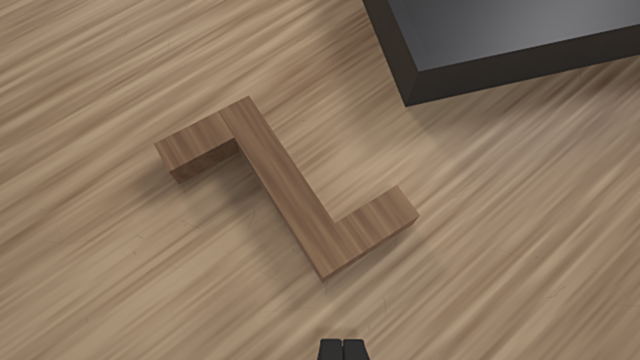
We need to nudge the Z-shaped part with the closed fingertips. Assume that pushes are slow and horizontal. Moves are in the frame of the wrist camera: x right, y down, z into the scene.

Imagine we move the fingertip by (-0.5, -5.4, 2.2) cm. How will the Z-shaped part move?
It slides, and turns counterclockwise by about 10° (seen from above).

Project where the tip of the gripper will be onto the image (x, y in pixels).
(326, 210)

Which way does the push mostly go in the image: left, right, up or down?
up

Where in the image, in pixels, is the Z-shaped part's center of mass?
(283, 184)
